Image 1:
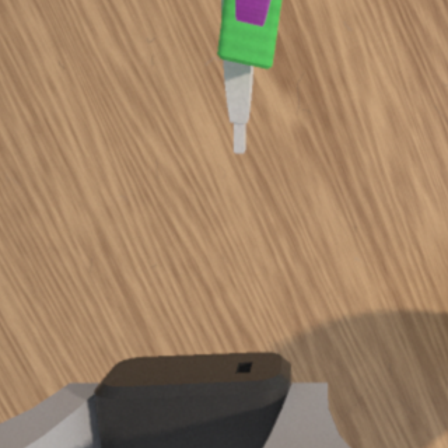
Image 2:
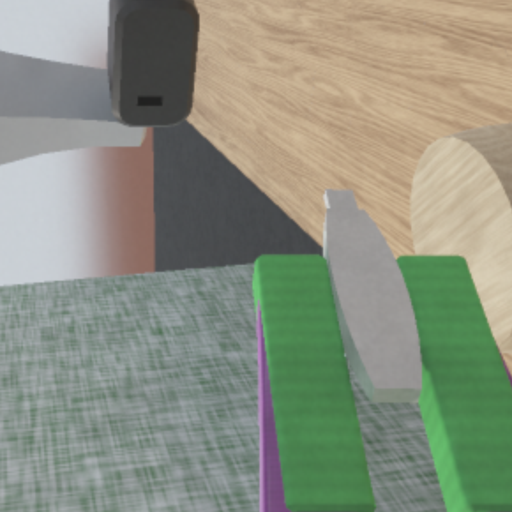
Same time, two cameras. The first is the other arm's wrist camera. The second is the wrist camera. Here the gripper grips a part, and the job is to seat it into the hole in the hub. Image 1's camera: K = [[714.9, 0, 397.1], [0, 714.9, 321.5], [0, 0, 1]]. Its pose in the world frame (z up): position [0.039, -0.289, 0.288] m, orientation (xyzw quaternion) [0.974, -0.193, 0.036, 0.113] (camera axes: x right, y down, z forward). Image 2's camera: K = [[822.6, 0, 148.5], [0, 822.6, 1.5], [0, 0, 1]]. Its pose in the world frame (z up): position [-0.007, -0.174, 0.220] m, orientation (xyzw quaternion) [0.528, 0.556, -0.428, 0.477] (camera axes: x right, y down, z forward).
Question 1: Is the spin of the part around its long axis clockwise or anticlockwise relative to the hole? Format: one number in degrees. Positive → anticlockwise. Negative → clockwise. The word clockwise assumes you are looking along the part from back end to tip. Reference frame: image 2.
1
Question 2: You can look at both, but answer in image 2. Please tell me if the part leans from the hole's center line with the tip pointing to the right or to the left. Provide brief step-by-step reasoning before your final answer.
Tip at [337, 193]
30 mm back along its center line: [391, 379]
If it were straight, that would be at [422, 367]
The difference has a component of 32.3 px to the left
At about 9.14 px/mm, that's 32.3 / 9.14 = 3.5 mm
Its back end leans asin(3.5 / 30) = 7° that way, so its tip points to the right
So: right
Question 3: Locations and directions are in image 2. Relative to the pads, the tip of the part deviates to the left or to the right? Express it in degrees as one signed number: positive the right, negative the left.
0
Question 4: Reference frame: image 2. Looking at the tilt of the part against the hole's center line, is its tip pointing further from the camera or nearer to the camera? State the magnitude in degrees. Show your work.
Tip at [337, 193]
30 mm back along its center line: [391, 379]
If it were straight, that would be at [422, 367]
The difference has a component of 4.0 px further from the camera
At about 6.08 px/mm, that's 4.0 / 6.08 = 0.7 mm
Its back end leans asin(0.7 / 30) = 1° that way, so its tip points nearer to the camera
So: nearer, 1°
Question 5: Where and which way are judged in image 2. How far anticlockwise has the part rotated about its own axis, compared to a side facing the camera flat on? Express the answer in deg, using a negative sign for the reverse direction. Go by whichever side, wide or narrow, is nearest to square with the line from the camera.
-20
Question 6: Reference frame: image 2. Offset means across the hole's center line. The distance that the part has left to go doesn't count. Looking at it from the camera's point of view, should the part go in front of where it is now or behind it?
front
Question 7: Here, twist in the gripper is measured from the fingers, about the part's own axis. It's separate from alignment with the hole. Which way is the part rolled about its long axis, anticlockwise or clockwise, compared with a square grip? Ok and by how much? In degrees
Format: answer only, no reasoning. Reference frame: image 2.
clockwise, 2°
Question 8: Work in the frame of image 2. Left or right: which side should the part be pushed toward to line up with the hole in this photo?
left
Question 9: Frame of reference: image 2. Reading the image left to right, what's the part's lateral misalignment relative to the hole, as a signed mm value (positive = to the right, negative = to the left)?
+22.8 mm
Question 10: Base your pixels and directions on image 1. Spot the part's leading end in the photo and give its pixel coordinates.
[239, 151]
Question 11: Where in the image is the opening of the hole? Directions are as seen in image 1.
[244, 367]
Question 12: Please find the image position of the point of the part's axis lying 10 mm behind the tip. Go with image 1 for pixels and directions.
[239, 82]
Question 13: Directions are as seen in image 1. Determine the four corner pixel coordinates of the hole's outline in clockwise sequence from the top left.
[238, 362], [252, 361], [250, 372], [235, 373]
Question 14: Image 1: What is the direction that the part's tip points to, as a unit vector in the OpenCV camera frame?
[-0.07, 0.93, 0.36]
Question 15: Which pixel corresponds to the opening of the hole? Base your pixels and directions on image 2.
[150, 101]
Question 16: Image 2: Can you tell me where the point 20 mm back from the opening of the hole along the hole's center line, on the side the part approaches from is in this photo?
[164, 174]
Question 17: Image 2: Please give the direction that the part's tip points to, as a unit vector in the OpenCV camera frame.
[0.00, -0.48, 0.88]
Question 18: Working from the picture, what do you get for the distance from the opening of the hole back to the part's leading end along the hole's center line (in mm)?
26.8 mm
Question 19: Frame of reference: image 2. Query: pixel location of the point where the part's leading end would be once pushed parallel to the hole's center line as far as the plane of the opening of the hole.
[289, 94]
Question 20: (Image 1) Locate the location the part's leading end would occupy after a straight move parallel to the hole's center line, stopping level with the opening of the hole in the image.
[250, 318]
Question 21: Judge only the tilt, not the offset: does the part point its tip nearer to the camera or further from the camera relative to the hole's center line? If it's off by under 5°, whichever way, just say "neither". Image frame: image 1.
further
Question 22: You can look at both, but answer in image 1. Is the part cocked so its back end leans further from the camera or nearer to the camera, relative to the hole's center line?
nearer
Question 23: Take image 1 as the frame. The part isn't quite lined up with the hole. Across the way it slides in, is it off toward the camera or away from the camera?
away
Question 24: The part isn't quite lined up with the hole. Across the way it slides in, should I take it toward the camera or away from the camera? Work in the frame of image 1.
toward
